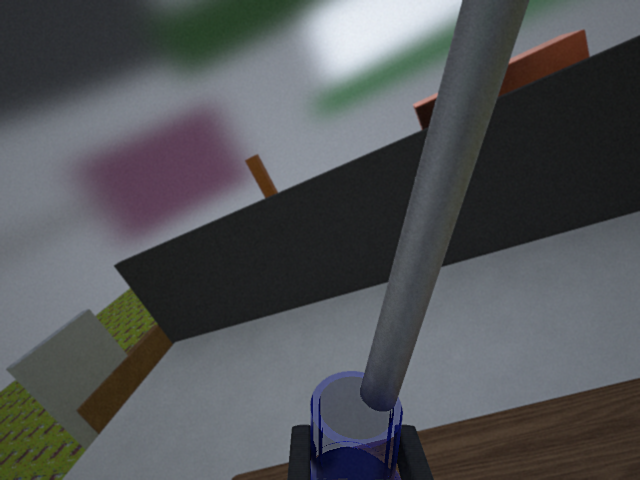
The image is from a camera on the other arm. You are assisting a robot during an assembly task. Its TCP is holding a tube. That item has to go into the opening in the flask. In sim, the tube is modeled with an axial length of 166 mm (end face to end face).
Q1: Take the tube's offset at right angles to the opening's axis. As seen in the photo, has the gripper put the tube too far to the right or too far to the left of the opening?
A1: It has put it too far to the right.

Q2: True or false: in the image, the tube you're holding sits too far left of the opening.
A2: False

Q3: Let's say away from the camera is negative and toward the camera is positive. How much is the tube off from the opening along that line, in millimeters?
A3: -3 mm

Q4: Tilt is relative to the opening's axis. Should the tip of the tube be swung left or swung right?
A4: It should be swung right.

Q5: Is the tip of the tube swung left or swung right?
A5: It's swung left.
